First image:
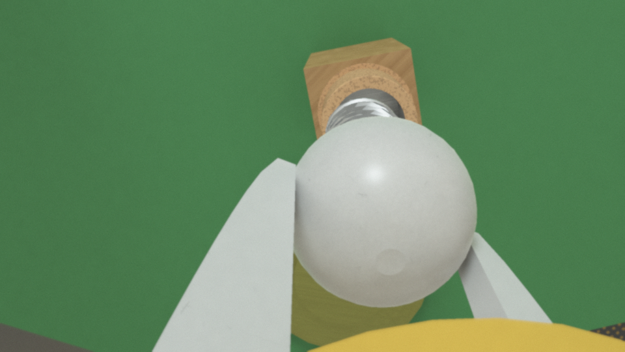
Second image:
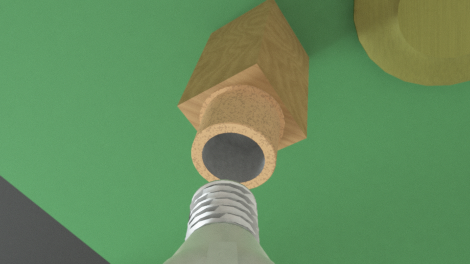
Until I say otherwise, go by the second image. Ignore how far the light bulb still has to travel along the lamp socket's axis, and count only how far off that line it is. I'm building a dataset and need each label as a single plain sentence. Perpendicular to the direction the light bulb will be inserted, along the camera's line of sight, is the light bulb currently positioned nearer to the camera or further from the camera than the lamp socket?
It is positioned further from the camera.
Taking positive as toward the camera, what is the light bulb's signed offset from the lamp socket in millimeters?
-4 mm
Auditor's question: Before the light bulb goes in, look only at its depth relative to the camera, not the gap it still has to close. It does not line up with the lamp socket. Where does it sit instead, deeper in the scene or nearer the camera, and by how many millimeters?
Deeper in the scene, 4 mm
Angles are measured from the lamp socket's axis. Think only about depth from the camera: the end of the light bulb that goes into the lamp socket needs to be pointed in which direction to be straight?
Toward the camera
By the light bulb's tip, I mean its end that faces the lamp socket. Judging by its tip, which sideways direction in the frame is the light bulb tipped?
Left
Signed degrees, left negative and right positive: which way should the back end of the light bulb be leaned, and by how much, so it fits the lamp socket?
-7°
